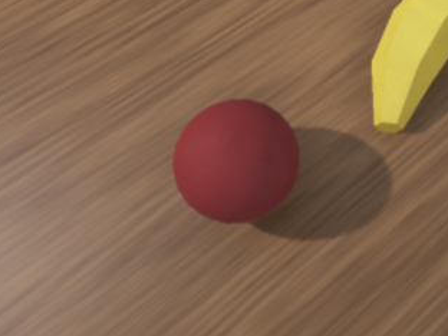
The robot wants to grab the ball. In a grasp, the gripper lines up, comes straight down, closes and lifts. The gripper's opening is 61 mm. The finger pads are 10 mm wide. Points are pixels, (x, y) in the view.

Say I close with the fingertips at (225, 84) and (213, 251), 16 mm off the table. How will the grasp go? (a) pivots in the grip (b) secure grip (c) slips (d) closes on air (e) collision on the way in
b
